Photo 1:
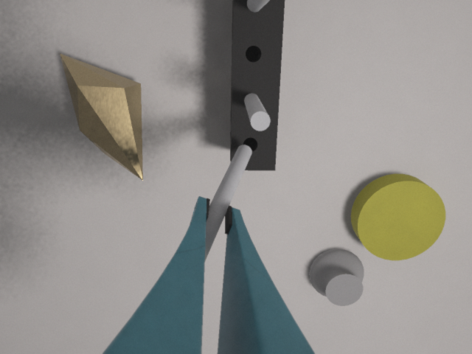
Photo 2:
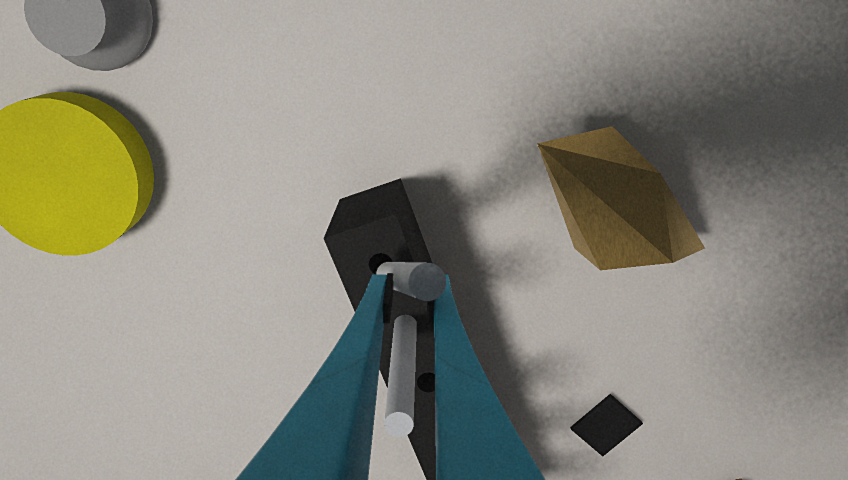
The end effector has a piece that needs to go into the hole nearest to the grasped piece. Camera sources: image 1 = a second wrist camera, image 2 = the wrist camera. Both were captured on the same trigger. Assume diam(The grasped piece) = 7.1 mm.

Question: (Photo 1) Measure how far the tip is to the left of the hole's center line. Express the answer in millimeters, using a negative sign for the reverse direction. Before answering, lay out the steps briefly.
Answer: Tip at (244, 151), hole at (250, 144)
Gap along the axis ≈ 11.2 mm
Pushed straight in, it lands at (243, 145)
Its miss has a component of 6.6 px to the left
Scale that way ≈ 1.99 px/mm
Offset = 6.6 / 1.99 = 3.3 mm
Final answer: 3.3
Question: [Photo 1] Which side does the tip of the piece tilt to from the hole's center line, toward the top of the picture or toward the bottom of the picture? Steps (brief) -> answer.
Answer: Tip at (244, 151)
50 mm back along its center line: (213, 219)
If it were straight, that would be at (250, 187)
The difference has a component of 36.2 px toward the bottom of the picture
At about 2.5 px/mm, that's 36.2 / 2.5 = 14.5 mm
Its rear end leans asin(14.5 / 50) = 17° that way, so its tip points toward the top of the picture
Final answer: Up
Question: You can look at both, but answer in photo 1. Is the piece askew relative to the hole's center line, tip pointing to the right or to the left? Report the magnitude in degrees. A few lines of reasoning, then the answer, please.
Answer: Tip at (244, 151)
50 mm back along its center line: (213, 219)
If it were straight, that would be at (250, 187)
The difference has a component of 37.0 px to the left
At about 2.7 px/mm, that's 37.0 / 2.7 = 13.7 mm
Its rear end leans asin(13.7 / 50) = 16° that way, so its tip points to the right
Final answer: Right, 16°
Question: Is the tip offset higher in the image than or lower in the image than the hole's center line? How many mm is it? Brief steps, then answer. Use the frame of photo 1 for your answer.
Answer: Tip at (244, 151), hole at (250, 144)
Gap along the axis ≈ 11.2 mm
Pushed straight in, it lands at (243, 145)
Its miss has a component of 0.8 px toward the bottom of the picture
Scale that way ≈ 1.94 px/mm
Offset = 0.8 / 1.94 = 0.4 mm
Final answer: Lower, 0.4 mm
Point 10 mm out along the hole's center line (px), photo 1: (251, 149)
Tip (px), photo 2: (388, 274)
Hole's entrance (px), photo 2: (380, 264)
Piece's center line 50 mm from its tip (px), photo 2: (412, 278)
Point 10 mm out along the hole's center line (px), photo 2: (378, 277)
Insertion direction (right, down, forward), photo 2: [0.00, -0.34, 0.94]
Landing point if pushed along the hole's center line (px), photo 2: (390, 259)
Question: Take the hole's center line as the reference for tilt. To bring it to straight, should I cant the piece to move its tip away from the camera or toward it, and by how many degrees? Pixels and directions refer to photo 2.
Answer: Tip toward the camera, 23°
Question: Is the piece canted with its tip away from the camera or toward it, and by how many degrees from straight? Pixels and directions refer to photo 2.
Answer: Tip away from the camera, 23°
